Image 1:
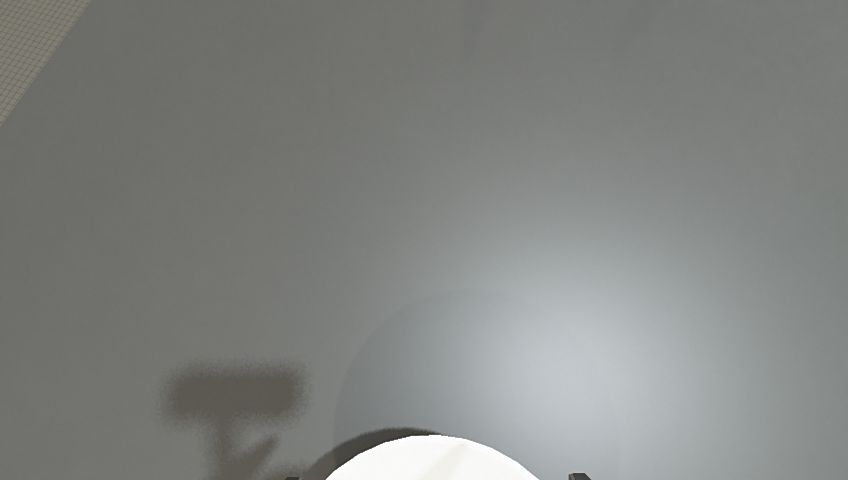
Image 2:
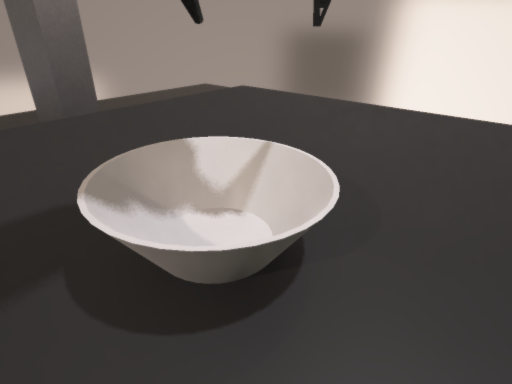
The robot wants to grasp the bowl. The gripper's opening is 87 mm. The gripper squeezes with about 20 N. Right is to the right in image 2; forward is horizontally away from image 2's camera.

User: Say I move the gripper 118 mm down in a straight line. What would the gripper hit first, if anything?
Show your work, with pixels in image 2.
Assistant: Path of the gripper's tip: (255, 23) to (252, 167)
Height above the table: 146 mm to 28 mm
After 100 mm, a finger hits the bowl at (203, 137).
Answer: The bowl
